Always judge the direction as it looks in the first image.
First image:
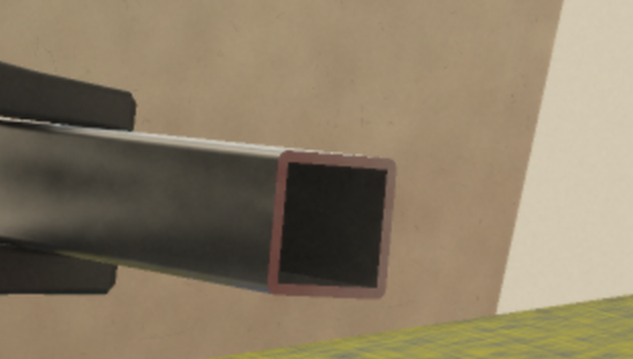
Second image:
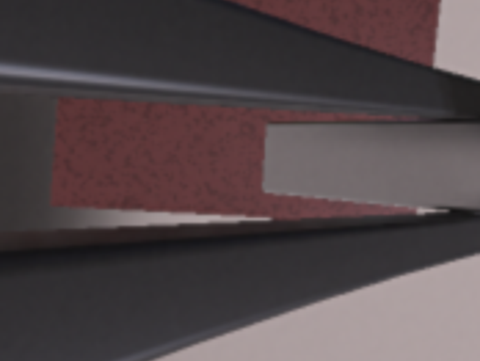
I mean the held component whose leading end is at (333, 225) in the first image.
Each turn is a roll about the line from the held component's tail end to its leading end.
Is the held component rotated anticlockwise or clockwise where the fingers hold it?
Anticlockwise
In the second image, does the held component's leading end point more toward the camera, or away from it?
Away
